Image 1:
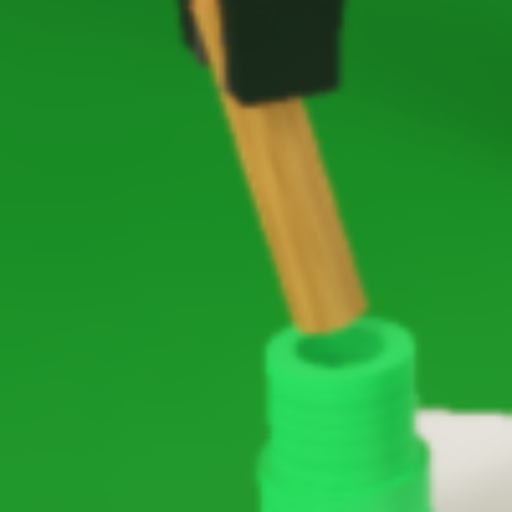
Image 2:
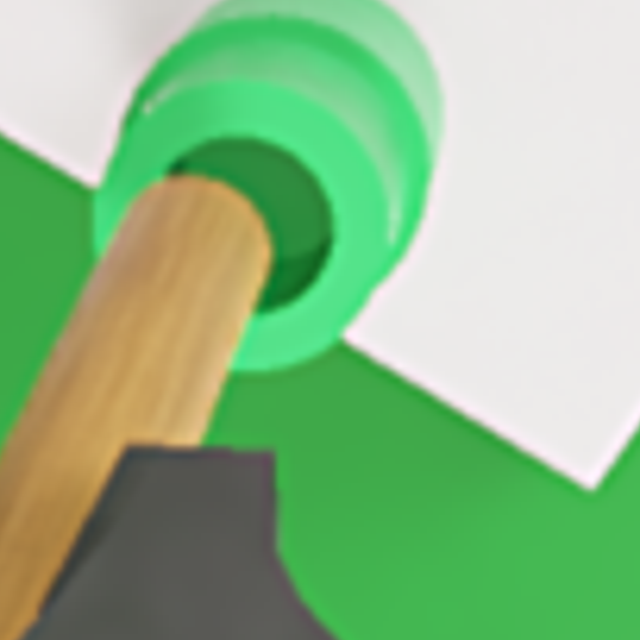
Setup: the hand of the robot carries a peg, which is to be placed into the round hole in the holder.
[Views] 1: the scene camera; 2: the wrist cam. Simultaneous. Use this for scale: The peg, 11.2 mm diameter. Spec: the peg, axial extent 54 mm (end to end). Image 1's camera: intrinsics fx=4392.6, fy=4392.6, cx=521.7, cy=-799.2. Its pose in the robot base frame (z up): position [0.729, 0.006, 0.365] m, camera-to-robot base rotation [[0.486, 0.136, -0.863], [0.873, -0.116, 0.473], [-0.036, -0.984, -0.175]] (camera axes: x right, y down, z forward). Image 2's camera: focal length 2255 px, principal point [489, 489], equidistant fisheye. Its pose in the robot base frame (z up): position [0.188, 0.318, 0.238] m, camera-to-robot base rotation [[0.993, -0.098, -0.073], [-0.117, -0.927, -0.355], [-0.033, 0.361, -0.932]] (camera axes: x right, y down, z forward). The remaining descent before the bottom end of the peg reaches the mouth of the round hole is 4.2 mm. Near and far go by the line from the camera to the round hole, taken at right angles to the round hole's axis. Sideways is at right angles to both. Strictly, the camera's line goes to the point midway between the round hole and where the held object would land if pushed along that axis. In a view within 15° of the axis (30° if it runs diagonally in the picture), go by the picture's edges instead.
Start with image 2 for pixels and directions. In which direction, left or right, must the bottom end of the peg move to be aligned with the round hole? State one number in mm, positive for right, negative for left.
2
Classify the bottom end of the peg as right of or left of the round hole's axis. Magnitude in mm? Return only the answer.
left, 2 mm
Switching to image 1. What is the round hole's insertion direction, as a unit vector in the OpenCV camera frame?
[0.04, 0.98, 0.18]
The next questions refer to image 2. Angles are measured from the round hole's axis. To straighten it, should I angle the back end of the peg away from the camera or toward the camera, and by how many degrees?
Toward the camera, 14 degrees
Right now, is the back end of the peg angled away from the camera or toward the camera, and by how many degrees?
Away from the camera, 14 degrees
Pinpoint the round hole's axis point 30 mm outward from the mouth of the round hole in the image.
[174, 349]
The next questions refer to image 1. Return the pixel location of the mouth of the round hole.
[340, 347]
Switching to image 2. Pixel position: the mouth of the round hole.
[240, 227]
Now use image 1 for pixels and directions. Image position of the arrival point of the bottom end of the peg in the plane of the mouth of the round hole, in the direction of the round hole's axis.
[332, 340]
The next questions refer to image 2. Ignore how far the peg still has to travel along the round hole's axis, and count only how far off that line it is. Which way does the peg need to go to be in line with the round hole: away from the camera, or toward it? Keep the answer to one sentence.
It needs to go toward the camera.
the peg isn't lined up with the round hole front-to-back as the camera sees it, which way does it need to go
forward, toward the camera
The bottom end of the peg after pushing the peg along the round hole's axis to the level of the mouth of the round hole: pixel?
[202, 230]
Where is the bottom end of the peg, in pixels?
[194, 245]
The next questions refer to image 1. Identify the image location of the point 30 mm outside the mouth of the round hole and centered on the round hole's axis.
[331, 161]
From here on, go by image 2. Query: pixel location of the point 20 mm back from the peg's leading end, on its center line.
[127, 390]
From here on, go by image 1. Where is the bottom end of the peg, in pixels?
[330, 314]
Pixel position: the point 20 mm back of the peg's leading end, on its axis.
[293, 197]
